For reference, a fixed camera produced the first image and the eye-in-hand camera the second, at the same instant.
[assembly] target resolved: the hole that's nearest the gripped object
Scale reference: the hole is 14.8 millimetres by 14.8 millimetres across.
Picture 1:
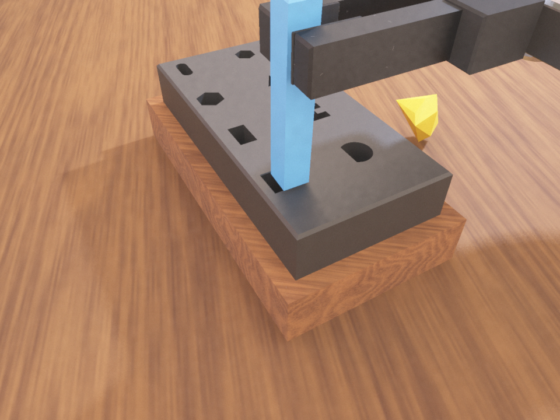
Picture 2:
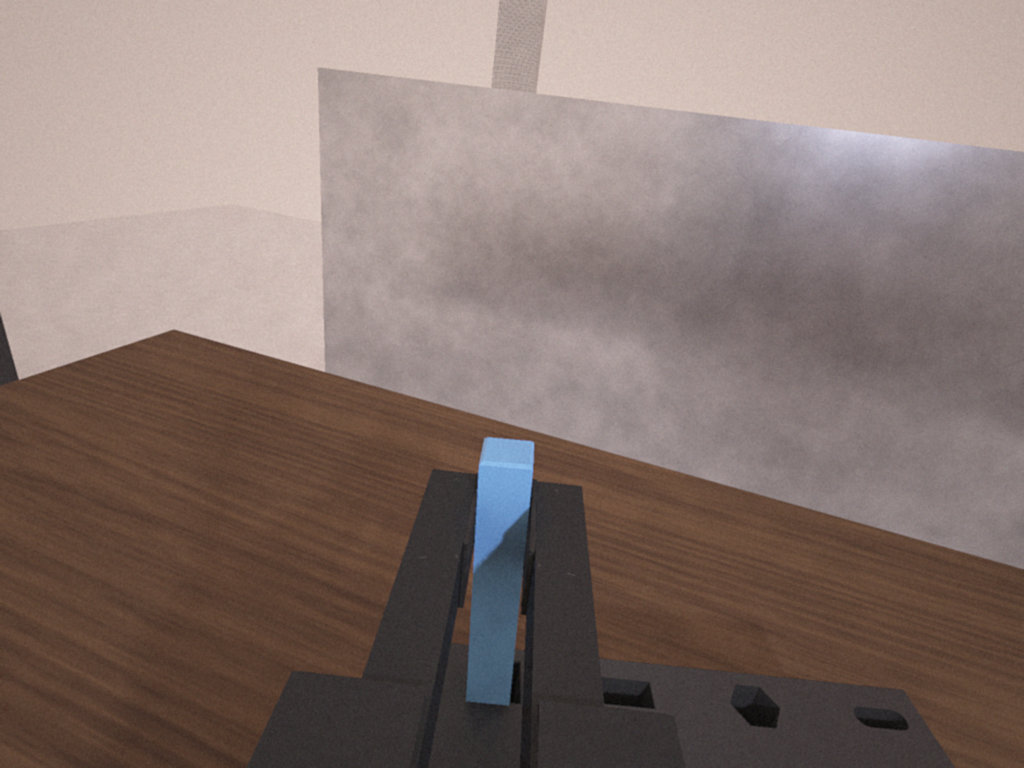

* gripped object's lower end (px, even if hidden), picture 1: x=289, y=179
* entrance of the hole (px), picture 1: x=281, y=178
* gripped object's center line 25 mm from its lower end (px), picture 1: x=291, y=137
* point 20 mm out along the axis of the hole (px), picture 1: x=281, y=144
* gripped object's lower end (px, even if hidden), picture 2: x=489, y=685
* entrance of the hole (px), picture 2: x=497, y=679
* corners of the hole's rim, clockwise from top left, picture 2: x=476, y=657, x=520, y=661, x=520, y=703, x=473, y=698
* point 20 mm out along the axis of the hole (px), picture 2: x=504, y=635
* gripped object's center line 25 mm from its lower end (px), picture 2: x=493, y=628
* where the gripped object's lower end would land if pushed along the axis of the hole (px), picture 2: x=489, y=687
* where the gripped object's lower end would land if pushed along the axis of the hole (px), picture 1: x=289, y=180
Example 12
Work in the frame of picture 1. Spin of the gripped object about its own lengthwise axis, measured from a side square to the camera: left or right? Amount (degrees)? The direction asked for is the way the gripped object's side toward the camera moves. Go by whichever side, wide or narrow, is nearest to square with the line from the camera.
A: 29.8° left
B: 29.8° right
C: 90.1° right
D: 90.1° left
B
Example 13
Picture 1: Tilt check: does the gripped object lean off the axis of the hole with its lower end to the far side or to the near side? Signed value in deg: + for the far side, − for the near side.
2.8
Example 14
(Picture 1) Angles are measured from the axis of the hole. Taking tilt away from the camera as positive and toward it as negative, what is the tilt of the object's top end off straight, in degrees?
-2.8°
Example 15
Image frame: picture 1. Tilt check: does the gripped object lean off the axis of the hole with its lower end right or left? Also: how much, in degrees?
0.7° left
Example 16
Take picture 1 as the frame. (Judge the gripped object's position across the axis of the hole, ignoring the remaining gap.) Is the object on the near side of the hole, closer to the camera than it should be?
Yes
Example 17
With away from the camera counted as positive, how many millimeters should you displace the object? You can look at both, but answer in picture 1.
0.7 mm
